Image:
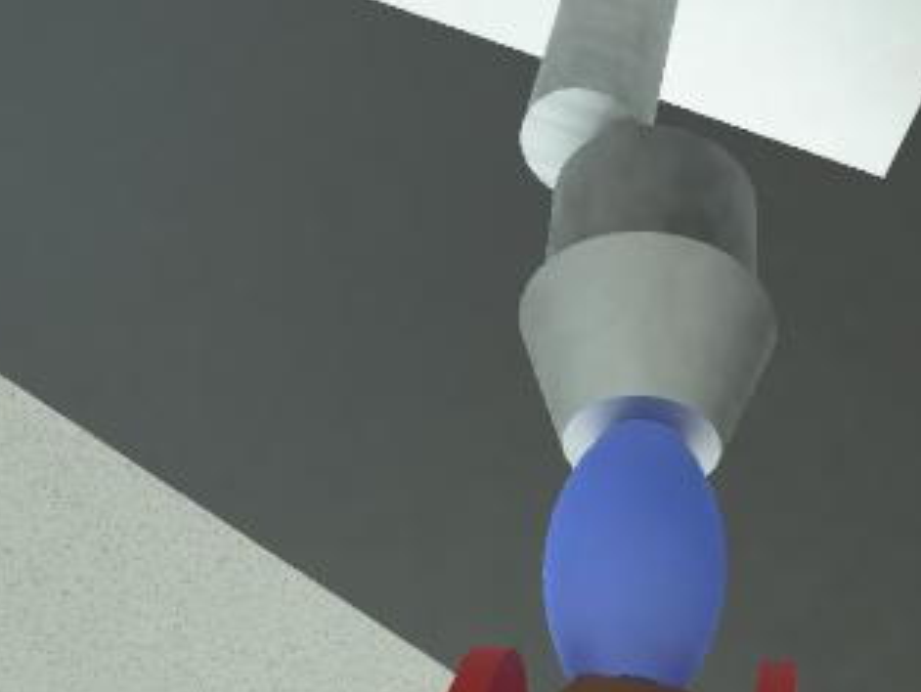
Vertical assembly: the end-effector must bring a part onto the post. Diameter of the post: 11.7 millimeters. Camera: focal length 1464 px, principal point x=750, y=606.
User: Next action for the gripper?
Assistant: Swing the part's back end 5.4 deg left and 6.2 deg toward the camera, pivoting on its leading end. Shift the part 8 mm left and 2 mm toward the camera. Then guide it straight on.
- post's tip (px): x=584, y=146
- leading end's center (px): x=655, y=204
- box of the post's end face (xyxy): [521, 88, 646, 200]
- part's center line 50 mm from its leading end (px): x=629, y=668
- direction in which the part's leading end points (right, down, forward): [0.00, -0.84, 0.54]
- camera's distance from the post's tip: 14.3 cm
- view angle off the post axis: 34.0 deg
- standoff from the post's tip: 3 mm
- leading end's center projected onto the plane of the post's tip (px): x=658, y=187
